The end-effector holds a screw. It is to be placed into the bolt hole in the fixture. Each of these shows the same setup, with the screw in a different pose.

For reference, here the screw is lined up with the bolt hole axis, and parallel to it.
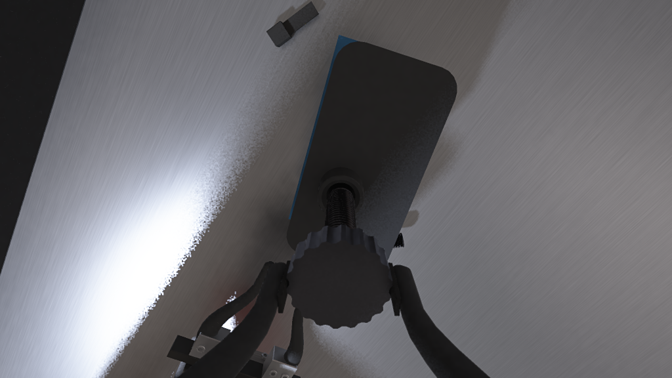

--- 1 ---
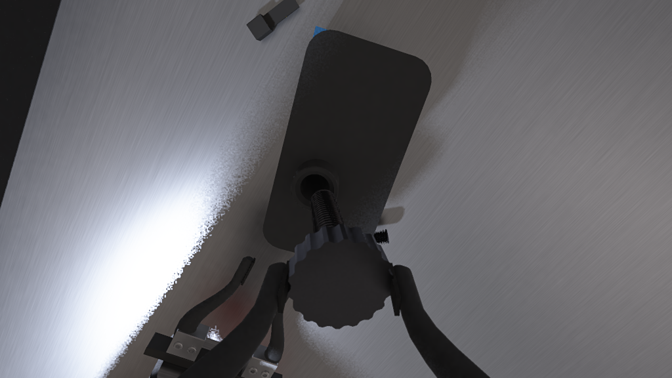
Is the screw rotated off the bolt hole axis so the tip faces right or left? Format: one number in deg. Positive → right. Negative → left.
-7

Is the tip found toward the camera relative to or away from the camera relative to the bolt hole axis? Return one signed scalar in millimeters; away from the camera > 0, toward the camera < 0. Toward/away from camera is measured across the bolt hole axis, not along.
4.3
